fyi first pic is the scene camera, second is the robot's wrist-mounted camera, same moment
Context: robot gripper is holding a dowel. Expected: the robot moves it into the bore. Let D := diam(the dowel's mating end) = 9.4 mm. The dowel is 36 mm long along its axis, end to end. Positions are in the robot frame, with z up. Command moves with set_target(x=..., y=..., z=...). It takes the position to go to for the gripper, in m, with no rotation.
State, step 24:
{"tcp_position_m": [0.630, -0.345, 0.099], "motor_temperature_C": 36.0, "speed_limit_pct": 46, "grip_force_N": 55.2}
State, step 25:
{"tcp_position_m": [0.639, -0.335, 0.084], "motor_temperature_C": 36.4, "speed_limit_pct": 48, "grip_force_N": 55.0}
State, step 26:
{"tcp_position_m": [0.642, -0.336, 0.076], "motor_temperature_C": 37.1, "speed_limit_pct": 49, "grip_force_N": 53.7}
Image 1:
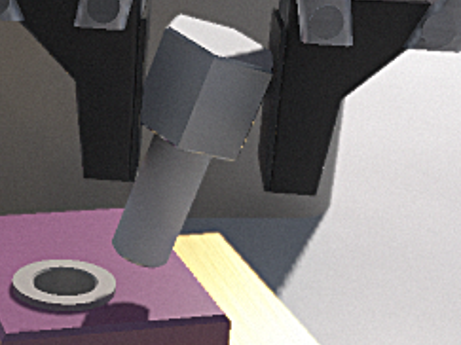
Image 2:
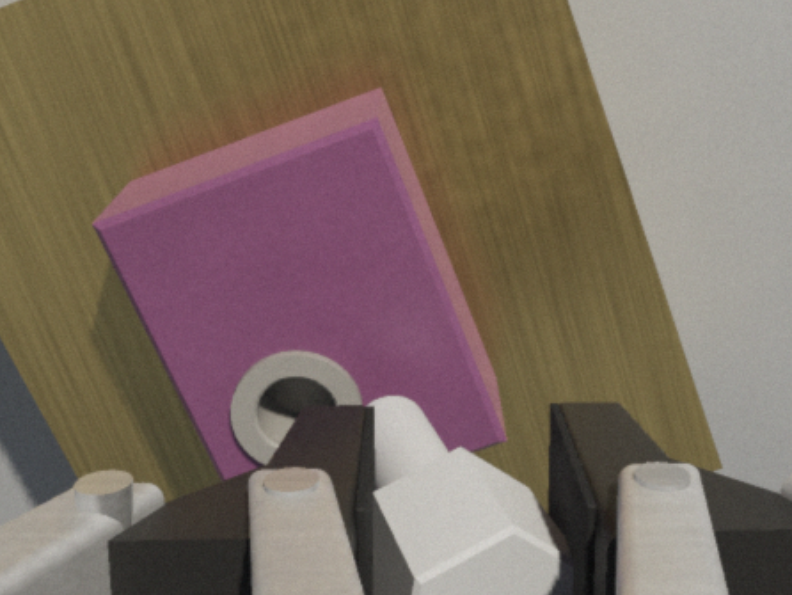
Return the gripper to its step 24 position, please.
set_target(x=0.630, y=-0.345, z=0.099)
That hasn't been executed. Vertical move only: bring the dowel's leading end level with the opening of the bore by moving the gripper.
set_target(x=0.642, y=-0.336, z=0.071)
